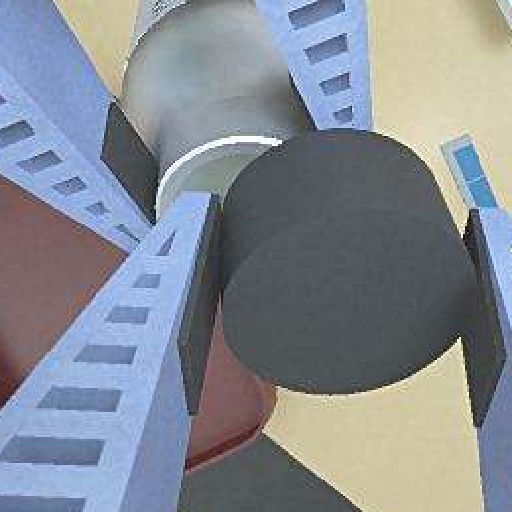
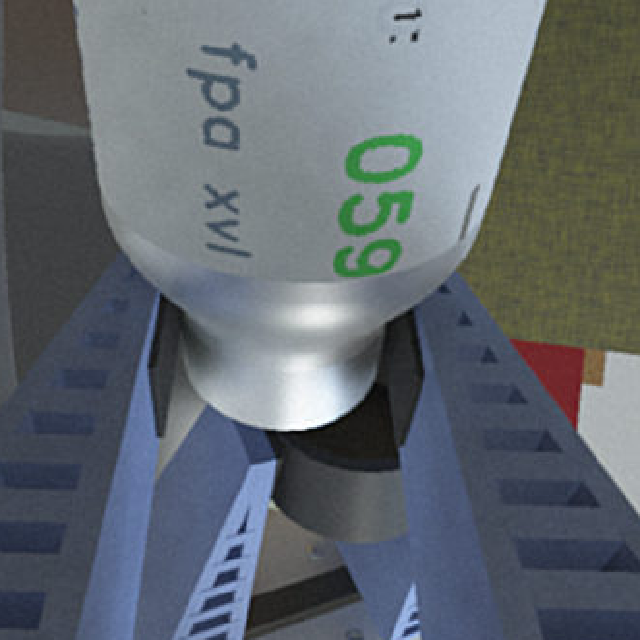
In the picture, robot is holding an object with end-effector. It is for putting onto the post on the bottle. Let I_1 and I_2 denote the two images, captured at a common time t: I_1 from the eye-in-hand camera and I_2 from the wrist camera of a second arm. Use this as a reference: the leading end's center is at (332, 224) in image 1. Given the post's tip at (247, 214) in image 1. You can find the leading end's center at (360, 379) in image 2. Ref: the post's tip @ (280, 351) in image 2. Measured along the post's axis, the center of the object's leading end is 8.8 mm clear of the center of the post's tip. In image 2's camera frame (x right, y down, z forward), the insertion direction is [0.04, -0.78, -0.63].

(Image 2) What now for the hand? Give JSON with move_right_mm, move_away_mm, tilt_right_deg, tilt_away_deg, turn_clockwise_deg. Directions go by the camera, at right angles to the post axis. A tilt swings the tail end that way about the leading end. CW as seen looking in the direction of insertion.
{"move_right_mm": -14.7, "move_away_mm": -3.8, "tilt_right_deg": -2, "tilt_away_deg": 1, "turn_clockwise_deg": 0}
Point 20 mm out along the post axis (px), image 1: (250, 291)
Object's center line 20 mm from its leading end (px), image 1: (350, 305)
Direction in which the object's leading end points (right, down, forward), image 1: [-0.14, -0.63, 0.77]
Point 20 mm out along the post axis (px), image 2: (275, 422)
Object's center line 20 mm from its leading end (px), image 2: (351, 447)
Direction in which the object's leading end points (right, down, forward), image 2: [0.01, -0.79, -0.61]
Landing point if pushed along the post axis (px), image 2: (365, 346)
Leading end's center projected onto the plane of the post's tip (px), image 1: (326, 194)
